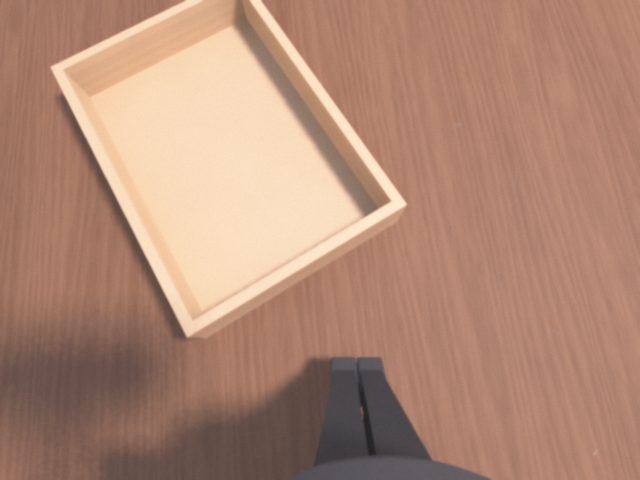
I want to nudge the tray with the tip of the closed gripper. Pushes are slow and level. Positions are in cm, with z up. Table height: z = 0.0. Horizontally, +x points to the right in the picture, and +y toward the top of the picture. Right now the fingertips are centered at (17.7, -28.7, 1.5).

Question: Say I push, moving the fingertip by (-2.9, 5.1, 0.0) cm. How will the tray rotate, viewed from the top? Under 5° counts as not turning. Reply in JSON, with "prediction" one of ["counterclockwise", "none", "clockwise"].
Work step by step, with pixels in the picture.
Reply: The push goes from (355, 364) to (277, 227).
In the picture, it goes mostly up.
The center of mass is at (227, 150). Projected to the push's height, it's at (222, 140).
The push's line passes through the center of mass.
Pushing up, through the center of mass, slides it with almost no turn.
Answer: {"prediction": "none"}

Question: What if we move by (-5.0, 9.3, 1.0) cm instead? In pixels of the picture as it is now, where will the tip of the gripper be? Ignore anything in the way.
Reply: (224, 120)

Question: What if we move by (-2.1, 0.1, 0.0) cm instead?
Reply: (297, 362)

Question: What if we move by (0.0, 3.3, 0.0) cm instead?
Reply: (353, 272)

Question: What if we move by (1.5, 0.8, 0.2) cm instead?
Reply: (397, 340)
